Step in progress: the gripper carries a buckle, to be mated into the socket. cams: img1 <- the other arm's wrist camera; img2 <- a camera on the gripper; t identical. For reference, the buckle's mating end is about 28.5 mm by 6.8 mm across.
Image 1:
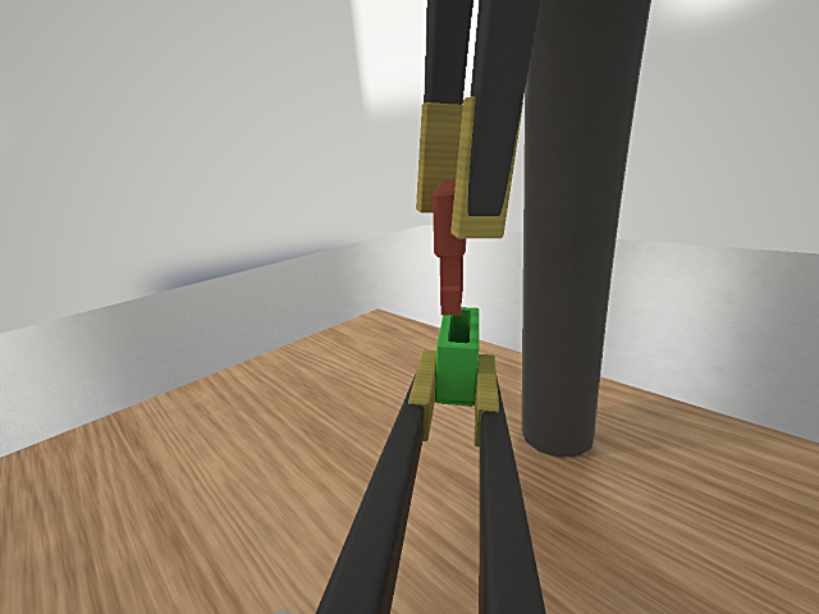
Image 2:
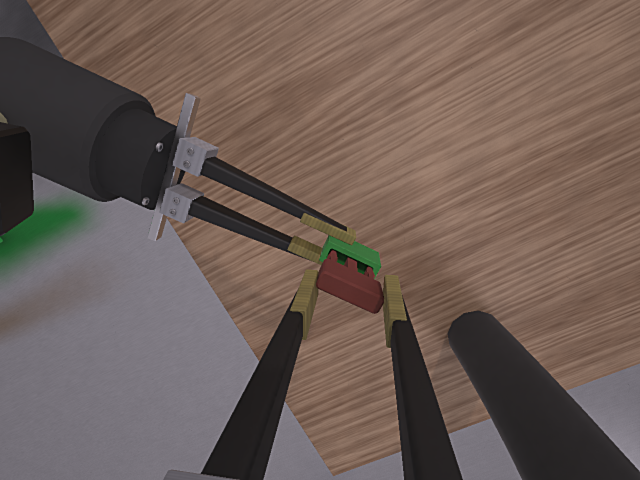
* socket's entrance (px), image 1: (460, 324)
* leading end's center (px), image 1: (452, 301)
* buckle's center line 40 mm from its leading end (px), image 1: (451, 187)
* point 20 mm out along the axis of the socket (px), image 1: (462, 273)
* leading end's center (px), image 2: (349, 264)
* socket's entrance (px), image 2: (350, 263)
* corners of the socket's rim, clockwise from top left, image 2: (330, 247), (374, 268), (368, 278), (325, 258)
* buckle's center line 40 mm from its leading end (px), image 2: (350, 293)
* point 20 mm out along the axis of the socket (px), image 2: (349, 276)
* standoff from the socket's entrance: 10 mm
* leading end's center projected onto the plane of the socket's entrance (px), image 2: (349, 258)
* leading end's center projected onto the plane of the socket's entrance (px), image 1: (451, 325)

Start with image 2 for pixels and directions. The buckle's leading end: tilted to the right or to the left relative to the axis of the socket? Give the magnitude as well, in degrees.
left, 1 degree

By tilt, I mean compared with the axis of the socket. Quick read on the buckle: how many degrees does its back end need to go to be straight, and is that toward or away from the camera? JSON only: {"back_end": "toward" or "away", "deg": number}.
{"back_end": "away", "deg": 3}

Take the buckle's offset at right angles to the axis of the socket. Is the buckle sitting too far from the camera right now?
No

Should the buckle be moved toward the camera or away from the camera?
away from the camera

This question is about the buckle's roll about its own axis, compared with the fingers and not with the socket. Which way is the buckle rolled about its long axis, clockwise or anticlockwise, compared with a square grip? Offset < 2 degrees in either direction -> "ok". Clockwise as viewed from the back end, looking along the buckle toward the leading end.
clockwise

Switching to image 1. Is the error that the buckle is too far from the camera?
No

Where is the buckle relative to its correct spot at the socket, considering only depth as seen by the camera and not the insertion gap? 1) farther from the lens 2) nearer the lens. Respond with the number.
2
